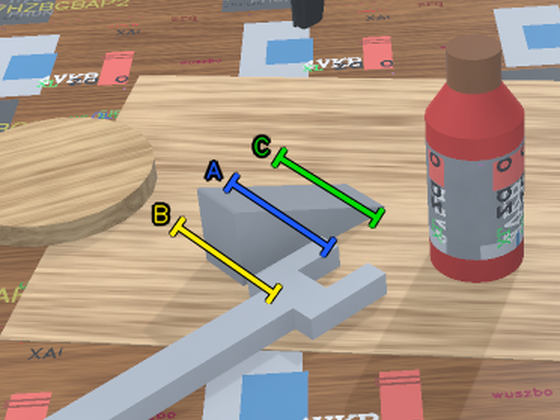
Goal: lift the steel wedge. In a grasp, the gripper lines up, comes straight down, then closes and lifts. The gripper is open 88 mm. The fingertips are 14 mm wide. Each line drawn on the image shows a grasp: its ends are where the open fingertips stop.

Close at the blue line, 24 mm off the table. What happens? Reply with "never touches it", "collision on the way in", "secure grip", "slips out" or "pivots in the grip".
secure grip
